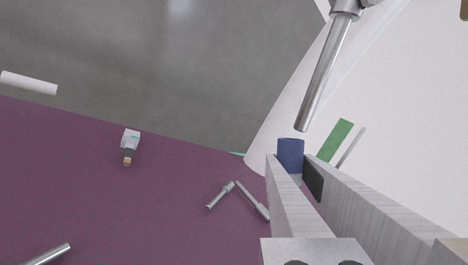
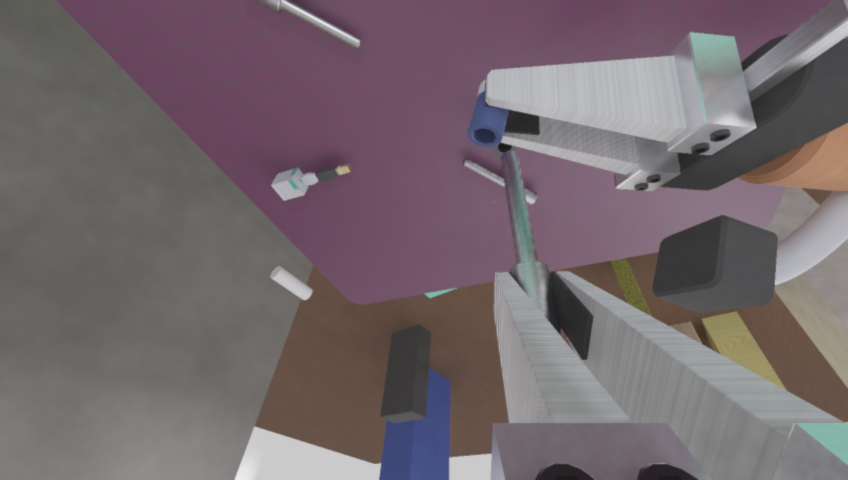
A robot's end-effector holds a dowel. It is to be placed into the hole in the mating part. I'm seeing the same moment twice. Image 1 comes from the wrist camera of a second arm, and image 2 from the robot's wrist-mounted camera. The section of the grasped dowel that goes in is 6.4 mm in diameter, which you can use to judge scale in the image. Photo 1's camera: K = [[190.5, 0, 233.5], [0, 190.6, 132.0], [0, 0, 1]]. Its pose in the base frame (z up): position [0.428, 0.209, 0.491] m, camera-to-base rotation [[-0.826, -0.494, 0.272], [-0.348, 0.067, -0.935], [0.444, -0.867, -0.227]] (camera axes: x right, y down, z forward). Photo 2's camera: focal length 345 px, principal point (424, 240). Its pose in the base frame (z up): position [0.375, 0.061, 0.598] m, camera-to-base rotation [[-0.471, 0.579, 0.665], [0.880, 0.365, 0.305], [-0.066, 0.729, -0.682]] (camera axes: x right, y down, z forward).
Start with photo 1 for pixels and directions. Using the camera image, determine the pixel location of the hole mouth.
(290, 139)
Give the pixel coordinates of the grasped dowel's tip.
(299, 130)
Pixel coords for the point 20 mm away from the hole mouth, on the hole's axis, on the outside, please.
(293, 100)
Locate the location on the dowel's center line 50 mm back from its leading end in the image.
(347, 7)
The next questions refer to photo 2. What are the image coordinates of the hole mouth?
(484, 136)
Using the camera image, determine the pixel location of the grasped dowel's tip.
(509, 155)
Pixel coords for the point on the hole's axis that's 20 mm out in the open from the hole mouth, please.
(472, 181)
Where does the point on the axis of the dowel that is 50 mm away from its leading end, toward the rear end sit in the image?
(530, 278)
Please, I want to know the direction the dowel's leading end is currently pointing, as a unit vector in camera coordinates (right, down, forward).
[0.00, -0.86, 0.51]
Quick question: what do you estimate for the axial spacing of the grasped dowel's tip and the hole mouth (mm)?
5.5 mm
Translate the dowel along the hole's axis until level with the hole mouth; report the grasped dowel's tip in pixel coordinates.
(511, 143)
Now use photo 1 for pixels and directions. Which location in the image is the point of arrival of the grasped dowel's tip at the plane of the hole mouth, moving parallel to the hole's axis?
(298, 141)
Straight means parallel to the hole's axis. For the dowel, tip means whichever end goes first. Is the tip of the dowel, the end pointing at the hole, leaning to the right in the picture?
No
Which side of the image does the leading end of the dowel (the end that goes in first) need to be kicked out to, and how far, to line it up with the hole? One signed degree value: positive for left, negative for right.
-16°
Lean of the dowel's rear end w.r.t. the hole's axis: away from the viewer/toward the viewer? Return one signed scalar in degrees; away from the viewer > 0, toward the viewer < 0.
-10
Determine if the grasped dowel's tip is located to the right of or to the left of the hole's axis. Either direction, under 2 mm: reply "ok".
Right
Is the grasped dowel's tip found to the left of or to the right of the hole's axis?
Right
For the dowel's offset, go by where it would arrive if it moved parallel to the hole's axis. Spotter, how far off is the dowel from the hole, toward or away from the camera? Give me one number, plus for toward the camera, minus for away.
+10.0 mm
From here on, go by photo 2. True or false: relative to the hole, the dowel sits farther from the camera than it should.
True
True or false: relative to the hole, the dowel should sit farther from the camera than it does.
False
